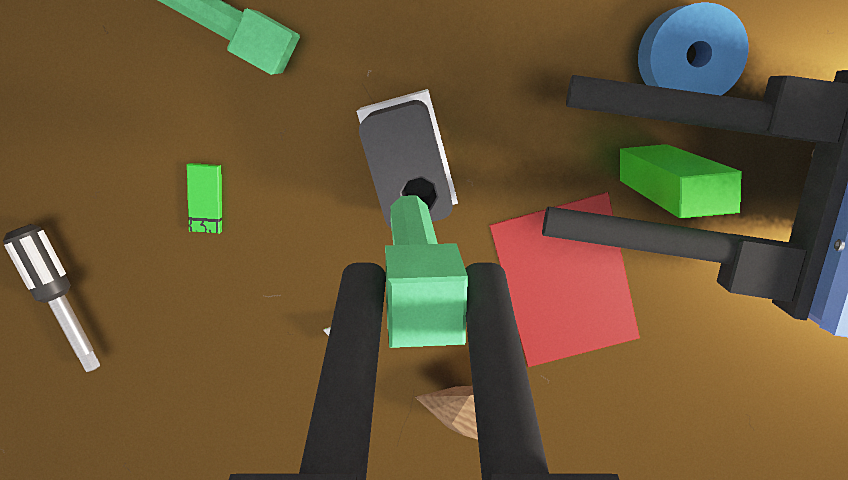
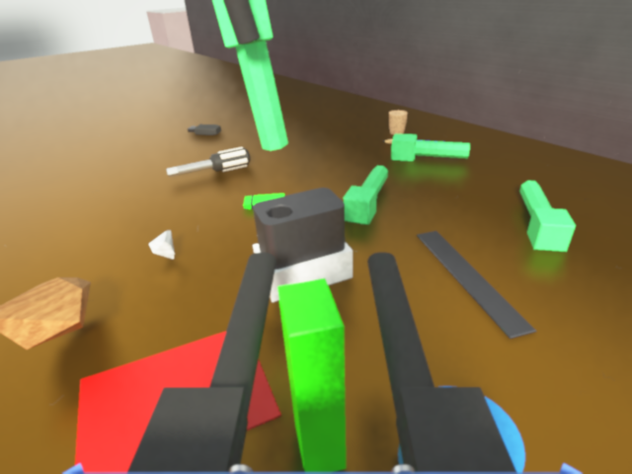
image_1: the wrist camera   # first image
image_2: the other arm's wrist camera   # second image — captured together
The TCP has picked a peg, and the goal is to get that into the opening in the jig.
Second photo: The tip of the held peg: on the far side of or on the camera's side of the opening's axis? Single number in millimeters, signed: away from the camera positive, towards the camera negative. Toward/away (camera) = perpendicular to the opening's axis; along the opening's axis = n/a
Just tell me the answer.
3.7
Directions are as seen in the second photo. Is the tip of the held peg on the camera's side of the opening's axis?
no
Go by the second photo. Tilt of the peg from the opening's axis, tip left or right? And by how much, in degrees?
right, 7°
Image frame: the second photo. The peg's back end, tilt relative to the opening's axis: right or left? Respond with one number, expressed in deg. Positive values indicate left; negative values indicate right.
7
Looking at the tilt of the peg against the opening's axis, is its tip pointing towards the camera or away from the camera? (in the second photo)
away
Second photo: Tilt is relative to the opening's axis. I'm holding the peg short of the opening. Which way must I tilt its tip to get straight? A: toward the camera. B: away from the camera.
A
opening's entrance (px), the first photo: (419, 195)
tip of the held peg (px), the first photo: (408, 213)
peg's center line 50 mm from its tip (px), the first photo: (419, 268)
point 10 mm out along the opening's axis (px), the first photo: (418, 199)
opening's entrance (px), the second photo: (279, 211)
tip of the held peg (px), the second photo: (275, 143)
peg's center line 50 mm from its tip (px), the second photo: (252, 49)
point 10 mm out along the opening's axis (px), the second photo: (278, 196)
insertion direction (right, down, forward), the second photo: [0.04, 0.84, 0.55]
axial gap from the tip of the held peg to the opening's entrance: 40.8 mm
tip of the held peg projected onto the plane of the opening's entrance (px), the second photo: (281, 208)
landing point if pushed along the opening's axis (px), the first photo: (410, 191)
